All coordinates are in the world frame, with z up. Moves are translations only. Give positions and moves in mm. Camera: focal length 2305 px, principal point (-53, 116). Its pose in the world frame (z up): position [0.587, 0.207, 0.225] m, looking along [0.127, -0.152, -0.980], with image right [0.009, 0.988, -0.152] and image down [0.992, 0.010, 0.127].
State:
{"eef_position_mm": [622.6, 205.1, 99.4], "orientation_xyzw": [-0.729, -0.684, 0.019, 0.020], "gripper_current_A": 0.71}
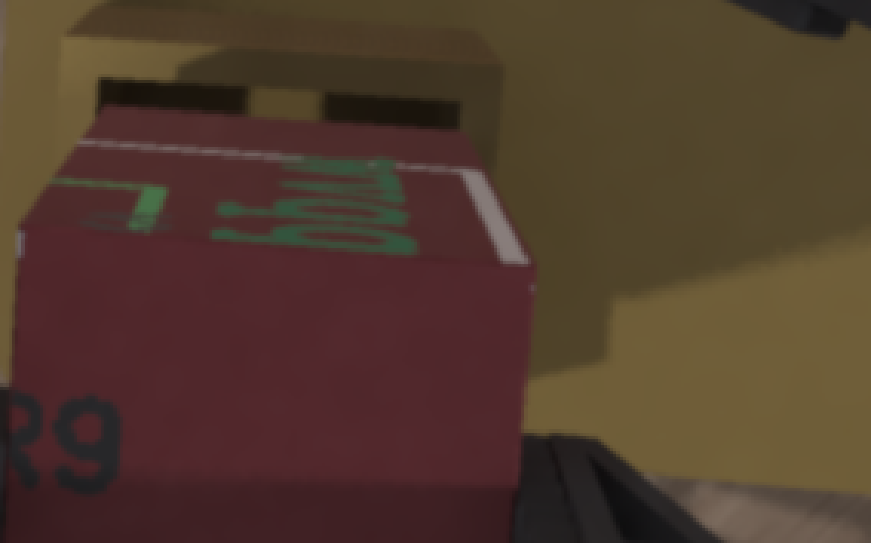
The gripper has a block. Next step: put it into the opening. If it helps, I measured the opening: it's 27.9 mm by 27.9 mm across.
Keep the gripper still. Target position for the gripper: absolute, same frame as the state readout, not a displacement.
[622.6, 205.1, 99.4]
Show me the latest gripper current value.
0.71 A
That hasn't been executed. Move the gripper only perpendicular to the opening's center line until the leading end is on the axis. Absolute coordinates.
[622.6, 204.5, 99.4]
